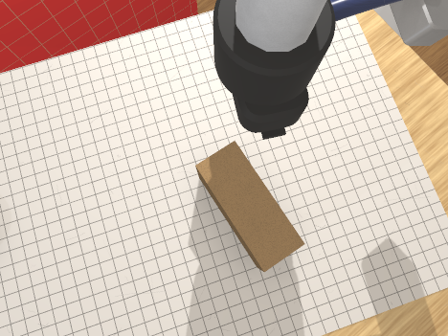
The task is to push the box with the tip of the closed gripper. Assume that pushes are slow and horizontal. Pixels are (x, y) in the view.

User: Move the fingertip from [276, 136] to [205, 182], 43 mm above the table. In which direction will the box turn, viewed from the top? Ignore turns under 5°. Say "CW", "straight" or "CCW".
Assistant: CCW
